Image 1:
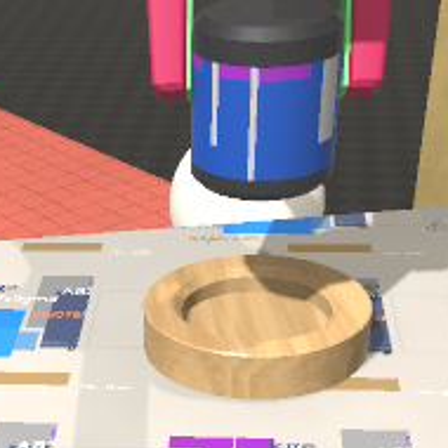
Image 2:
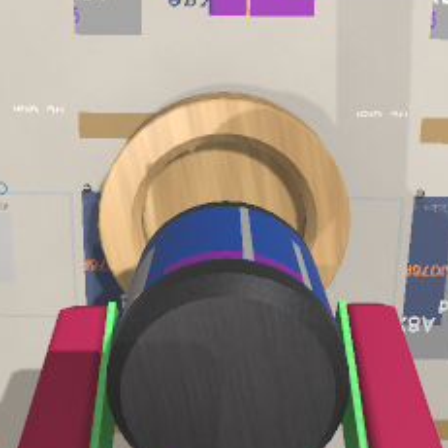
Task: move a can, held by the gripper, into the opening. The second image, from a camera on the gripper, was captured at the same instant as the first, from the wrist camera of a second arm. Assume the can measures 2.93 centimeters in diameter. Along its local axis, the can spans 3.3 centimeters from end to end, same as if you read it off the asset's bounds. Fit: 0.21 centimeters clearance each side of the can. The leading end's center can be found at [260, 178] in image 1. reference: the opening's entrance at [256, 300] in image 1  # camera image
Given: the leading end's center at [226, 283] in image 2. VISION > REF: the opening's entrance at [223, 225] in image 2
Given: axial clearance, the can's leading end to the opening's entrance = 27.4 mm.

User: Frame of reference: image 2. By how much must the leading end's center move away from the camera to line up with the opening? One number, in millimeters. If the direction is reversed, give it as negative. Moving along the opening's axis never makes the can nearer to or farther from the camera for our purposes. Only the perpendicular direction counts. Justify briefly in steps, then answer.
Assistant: Image 2: leading end at [226, 283], opening at [223, 225]
Image 1: leading end at [260, 178], opening at [256, 300]
Let g be the gap along the axis, d the offset away from image 2's camera, and s the offset to the right in image 2
s ≈ 0.4 mm
In image 2 it looks 9.4 mm out along the axis: 0.32 g + 0.95 d = 9.4
In image 1 it looks 25.0 mm out along the axis: 0.9 g + 0.43 d - 0.02 s = 25.0
Solving: g = 27.5 mm, d = 0.6 mm
Answer: -0.6
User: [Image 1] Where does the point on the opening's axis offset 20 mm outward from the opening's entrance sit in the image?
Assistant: [260, 213]
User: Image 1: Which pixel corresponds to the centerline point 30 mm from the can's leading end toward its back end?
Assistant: [267, 24]
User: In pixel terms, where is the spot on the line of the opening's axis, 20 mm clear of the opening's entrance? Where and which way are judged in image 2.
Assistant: [223, 262]
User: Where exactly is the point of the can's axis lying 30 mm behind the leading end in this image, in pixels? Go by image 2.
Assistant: [227, 384]
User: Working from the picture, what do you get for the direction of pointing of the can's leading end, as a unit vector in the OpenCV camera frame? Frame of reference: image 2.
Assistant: [0.02, -0.28, 0.96]
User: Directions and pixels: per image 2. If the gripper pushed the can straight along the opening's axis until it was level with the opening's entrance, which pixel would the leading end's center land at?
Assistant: [225, 228]
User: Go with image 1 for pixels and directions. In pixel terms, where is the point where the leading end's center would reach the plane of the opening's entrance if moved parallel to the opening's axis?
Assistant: [255, 299]
